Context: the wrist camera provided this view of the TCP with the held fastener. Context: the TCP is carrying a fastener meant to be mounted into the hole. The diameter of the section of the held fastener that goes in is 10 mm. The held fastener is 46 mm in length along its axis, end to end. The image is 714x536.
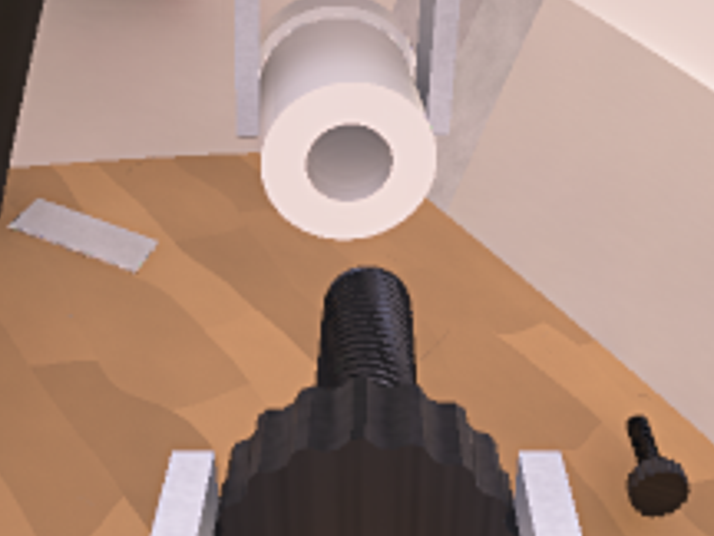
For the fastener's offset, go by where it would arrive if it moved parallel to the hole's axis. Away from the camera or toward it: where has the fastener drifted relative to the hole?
Away from it

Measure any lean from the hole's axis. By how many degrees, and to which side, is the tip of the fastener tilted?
4.7° to the right

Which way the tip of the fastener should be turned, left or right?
It should be turned to the left.

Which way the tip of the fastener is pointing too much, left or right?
It points too much to the right.

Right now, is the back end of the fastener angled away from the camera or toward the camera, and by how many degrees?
Toward the camera, 7.9 degrees

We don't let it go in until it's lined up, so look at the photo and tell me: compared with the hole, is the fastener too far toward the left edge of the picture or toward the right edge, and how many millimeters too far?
Toward the left edge, 0.9 mm

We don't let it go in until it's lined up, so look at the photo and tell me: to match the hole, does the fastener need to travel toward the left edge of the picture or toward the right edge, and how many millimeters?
Toward the right edge, 0.9 mm
